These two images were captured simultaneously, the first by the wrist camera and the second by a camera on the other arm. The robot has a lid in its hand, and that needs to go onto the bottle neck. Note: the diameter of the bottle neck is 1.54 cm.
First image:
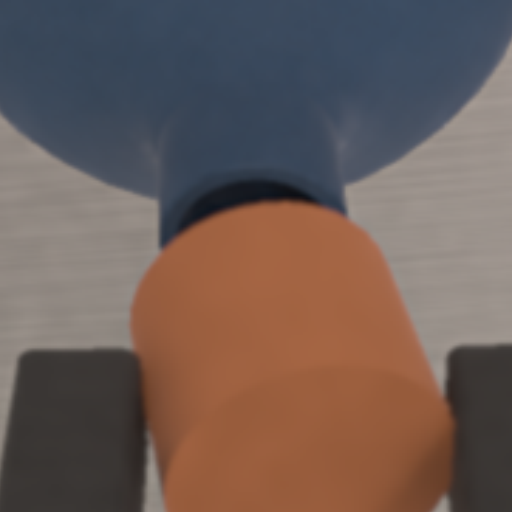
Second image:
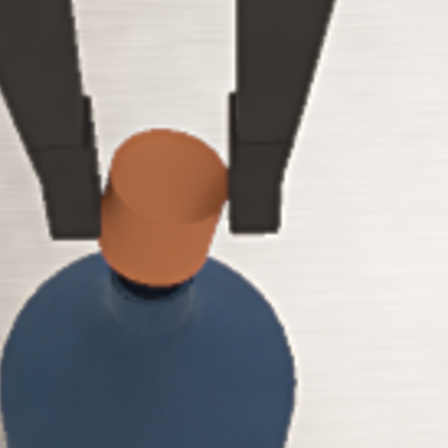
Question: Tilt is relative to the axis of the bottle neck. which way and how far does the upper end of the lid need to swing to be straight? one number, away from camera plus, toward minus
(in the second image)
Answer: -4°
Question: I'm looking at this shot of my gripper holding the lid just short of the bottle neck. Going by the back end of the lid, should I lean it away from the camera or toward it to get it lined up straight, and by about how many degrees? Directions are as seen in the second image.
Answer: Toward the camera, 4°
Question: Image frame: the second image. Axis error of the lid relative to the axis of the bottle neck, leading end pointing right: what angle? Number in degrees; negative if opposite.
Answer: -8
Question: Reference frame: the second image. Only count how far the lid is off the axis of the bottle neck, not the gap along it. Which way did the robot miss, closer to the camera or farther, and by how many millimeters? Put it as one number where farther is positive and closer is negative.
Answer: +1 mm
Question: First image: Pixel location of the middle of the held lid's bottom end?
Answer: (261,306)
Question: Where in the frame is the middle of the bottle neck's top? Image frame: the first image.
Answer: (254,238)
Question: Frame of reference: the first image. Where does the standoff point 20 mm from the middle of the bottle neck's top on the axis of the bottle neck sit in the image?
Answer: (268,434)
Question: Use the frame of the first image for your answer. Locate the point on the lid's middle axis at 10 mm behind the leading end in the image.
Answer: (289,400)
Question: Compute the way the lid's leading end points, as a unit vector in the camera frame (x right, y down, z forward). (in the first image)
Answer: [-0.18, -0.53, 0.83]
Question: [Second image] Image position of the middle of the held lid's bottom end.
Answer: (153,237)
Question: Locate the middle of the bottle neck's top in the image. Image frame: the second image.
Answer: (151,269)
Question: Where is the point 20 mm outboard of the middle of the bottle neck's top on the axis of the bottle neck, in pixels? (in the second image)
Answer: (153,205)
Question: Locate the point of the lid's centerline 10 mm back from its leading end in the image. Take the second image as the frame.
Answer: (162,202)
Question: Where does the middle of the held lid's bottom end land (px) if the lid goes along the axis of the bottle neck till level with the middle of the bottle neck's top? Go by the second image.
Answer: (152,264)
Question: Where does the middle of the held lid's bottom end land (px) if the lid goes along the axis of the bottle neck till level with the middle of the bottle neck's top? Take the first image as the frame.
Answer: (255,229)
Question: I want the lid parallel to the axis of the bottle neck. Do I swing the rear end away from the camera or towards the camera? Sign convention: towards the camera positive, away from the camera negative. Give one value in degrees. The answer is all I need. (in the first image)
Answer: -3
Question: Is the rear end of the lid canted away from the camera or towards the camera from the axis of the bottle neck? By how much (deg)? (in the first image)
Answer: 3° towards
